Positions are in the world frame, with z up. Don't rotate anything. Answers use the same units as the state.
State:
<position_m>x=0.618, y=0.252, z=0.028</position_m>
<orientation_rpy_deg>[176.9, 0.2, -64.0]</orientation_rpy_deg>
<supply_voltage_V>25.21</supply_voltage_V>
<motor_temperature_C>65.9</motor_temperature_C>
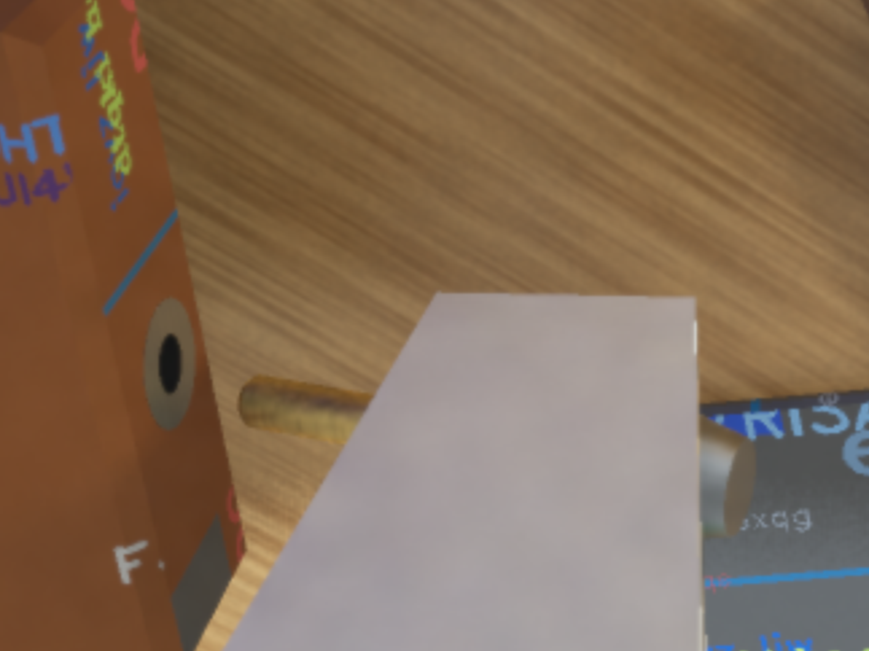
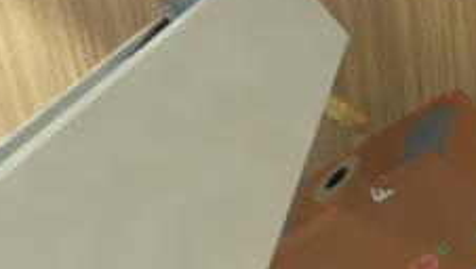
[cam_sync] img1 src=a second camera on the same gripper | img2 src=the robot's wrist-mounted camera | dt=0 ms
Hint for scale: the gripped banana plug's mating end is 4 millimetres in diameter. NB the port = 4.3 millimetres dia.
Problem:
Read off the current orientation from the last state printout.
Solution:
[176.9, 0.2, -64.0]
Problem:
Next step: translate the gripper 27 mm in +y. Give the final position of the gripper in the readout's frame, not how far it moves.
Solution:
x=0.618, y=0.279, z=0.028
